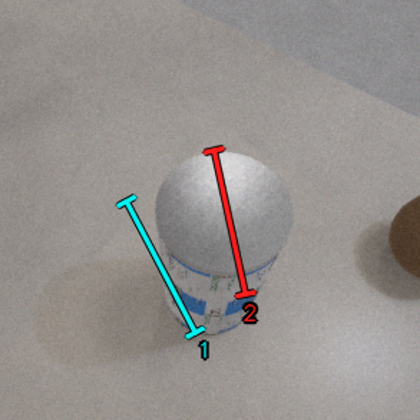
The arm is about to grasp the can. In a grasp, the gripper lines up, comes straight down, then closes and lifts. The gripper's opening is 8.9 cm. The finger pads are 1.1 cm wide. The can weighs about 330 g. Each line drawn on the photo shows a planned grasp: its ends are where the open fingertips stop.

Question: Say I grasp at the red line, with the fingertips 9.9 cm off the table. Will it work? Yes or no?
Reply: Yes
